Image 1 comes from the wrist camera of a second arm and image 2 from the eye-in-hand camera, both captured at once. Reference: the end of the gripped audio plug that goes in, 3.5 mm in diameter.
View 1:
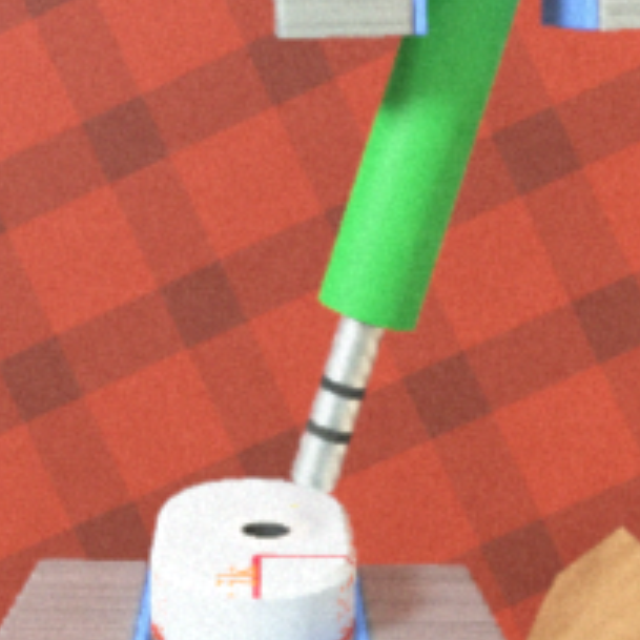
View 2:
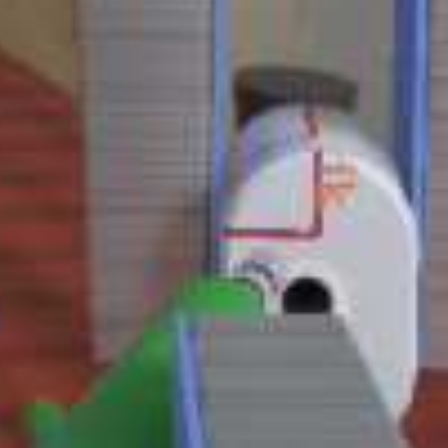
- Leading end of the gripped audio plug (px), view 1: (311, 487)
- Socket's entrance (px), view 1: (265, 530)
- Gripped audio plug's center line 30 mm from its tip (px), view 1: (430, 112)
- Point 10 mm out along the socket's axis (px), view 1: (268, 405)
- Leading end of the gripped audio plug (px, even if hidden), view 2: (267, 269)
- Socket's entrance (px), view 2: (307, 301)
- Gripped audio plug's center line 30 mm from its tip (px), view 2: (150, 415)
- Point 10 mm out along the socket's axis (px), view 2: (315, 347)
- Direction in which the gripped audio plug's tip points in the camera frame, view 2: [0.32, -0.04, 0.95]
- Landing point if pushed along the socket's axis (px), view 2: (265, 249)
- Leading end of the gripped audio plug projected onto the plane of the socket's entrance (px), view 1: (309, 550)
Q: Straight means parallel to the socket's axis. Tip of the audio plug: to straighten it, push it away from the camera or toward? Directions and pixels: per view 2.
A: Toward
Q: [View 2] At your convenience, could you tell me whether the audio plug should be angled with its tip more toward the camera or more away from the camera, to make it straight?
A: Toward
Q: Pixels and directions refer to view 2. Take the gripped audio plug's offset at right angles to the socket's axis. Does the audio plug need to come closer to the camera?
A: No.
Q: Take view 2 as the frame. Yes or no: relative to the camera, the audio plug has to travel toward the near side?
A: No
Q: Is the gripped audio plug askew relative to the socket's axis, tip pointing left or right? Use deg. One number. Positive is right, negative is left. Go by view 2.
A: 16
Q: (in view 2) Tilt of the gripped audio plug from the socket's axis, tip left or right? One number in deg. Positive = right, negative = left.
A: 16
